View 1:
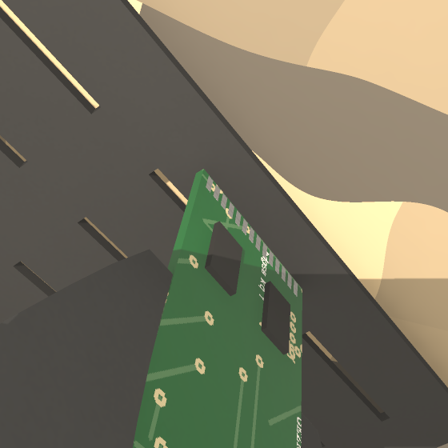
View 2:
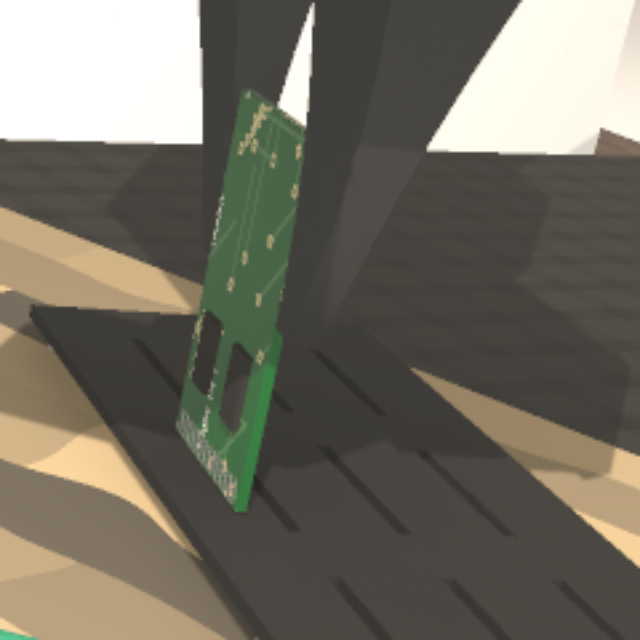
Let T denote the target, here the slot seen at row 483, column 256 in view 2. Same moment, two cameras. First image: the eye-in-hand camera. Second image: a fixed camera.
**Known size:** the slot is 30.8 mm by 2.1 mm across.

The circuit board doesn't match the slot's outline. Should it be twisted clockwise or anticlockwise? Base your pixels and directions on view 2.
anticlockwise
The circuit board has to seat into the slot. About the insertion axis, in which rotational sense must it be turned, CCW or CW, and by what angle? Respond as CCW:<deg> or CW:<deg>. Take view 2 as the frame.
CCW:2.8
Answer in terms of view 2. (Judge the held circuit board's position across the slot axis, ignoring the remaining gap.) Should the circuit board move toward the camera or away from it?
toward
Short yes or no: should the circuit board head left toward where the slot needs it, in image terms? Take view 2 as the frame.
No
